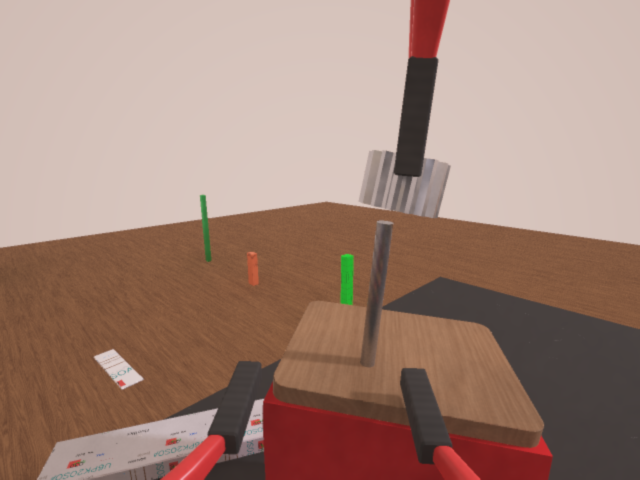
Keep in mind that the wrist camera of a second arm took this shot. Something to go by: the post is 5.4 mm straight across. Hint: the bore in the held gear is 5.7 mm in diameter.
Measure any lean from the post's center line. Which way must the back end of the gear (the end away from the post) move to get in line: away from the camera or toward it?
Toward it
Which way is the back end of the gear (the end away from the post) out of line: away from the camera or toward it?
Away from the camera
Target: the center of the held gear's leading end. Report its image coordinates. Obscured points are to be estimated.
(397, 209)
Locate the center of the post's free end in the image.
(385, 222)
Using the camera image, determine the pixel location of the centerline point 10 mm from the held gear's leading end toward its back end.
(404, 178)
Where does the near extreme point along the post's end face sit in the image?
(384, 224)
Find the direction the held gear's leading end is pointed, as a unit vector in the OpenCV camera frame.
[-0.19, 0.97, 0.18]
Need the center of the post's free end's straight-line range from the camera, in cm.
11.6 cm
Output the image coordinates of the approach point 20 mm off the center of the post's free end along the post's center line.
(392, 160)
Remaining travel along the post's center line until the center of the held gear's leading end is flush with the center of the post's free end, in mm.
4.9 mm
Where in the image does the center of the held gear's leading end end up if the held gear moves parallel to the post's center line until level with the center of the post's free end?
(395, 224)
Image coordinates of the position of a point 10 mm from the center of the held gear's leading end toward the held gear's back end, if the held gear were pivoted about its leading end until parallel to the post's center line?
(401, 177)
